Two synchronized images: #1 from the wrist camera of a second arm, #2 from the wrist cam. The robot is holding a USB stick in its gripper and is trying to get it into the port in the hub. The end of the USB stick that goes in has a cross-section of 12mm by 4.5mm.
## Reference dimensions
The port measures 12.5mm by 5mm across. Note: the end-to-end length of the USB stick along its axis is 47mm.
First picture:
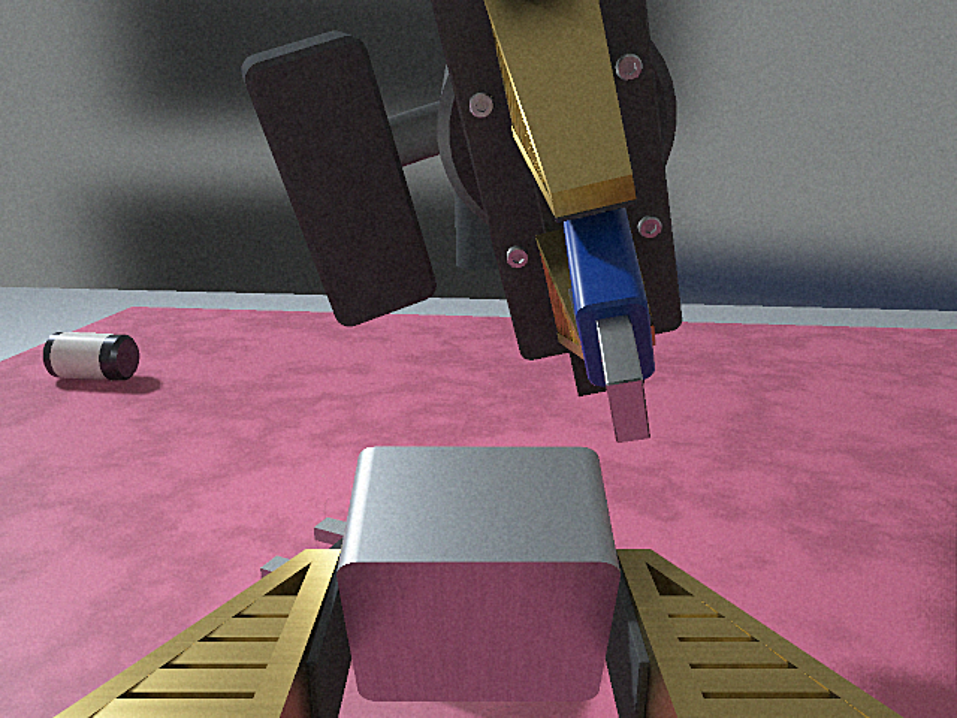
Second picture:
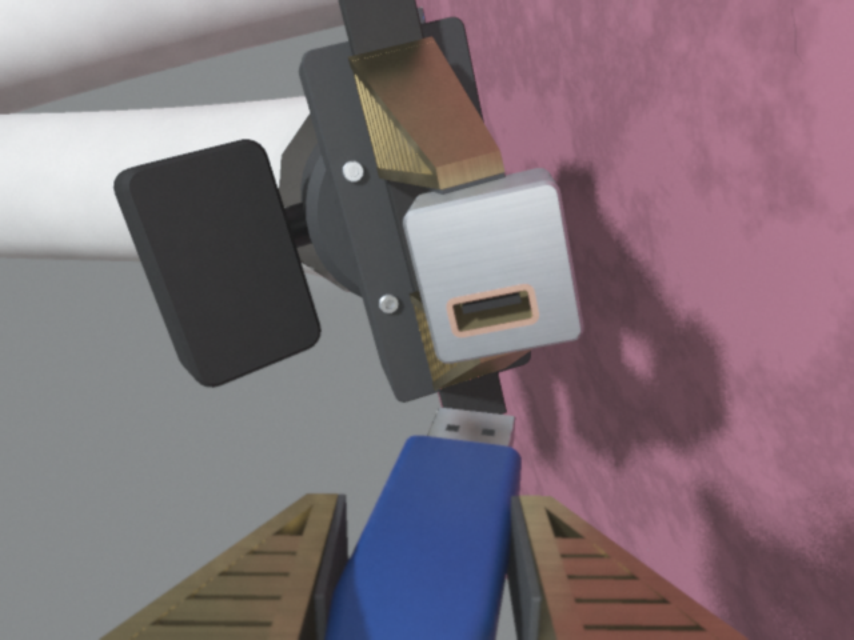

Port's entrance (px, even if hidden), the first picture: (523, 510)
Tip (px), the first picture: (629, 413)
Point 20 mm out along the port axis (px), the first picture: (516, 401)
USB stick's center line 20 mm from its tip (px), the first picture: (610, 308)
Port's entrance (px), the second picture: (492, 311)
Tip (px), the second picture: (476, 423)
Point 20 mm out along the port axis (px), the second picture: (492, 359)
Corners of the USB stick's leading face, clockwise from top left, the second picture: (438, 406), (515, 415), (514, 440), (438, 431)
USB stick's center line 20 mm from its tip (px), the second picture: (451, 503)
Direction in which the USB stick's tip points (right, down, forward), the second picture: [0.23, -0.37, 0.90]
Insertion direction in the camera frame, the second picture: [0.09, -0.34, 0.94]
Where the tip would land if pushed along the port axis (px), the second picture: (477, 391)
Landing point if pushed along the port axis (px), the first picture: (645, 478)
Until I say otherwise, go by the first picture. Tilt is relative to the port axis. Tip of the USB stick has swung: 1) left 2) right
1
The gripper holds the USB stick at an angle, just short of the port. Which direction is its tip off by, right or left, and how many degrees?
Left, 2 degrees
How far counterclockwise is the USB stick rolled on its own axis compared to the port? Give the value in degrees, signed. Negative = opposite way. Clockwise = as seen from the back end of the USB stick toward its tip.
-14
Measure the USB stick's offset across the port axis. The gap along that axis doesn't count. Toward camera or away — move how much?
2.7 mm away from the camera.
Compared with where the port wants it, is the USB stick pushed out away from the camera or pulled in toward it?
Pulled in
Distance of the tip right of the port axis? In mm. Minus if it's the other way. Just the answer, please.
14.5
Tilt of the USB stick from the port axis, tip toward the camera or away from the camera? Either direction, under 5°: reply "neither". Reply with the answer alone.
Away
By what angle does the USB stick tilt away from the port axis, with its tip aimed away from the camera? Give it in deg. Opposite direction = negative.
8
